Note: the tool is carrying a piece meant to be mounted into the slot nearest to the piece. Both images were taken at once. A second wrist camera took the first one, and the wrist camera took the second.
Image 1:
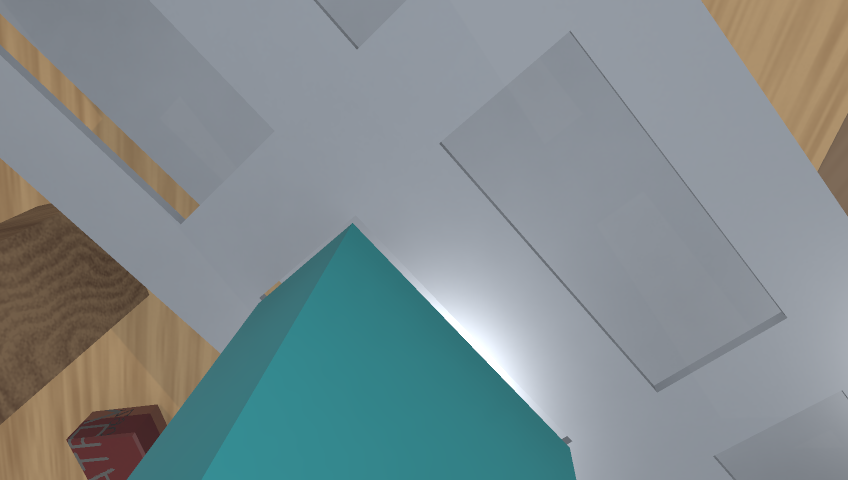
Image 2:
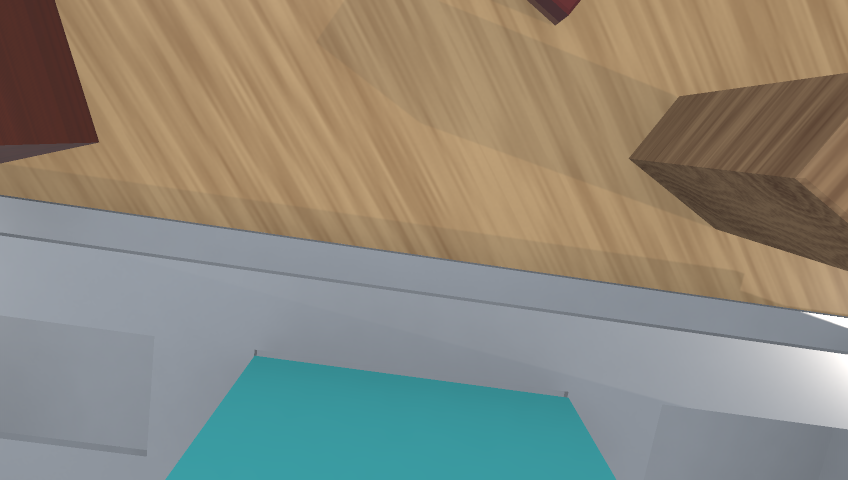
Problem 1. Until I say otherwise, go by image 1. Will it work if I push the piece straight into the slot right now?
Yes. It's lined up and straight, so guide it straight in.
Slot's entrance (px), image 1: [420, 371]
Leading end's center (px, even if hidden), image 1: [419, 375]
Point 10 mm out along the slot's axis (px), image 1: [414, 410]
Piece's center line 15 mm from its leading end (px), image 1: [408, 438]
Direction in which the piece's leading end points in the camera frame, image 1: [0.09, -0.38, 0.92]
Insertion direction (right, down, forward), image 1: [0.09, -0.38, 0.92]
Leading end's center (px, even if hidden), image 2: [404, 433]
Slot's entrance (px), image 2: [404, 430]
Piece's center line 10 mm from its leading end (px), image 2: [403, 467]
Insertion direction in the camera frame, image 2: [-0.02, -0.19, 0.98]
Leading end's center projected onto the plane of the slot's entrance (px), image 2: [404, 430]
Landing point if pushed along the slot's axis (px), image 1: [419, 371]
